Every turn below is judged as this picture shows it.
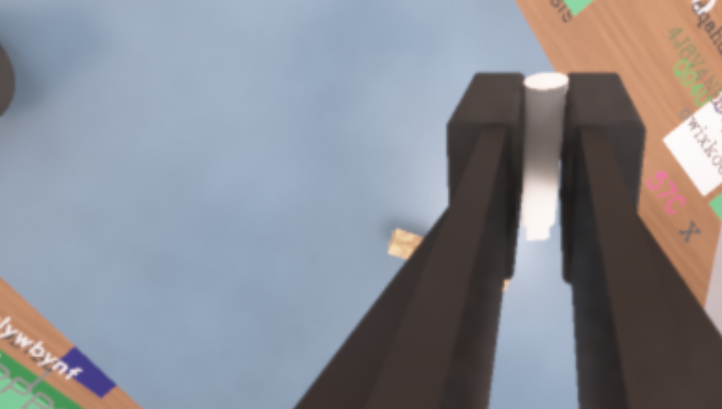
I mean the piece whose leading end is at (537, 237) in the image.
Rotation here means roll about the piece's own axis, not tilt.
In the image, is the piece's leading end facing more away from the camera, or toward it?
away
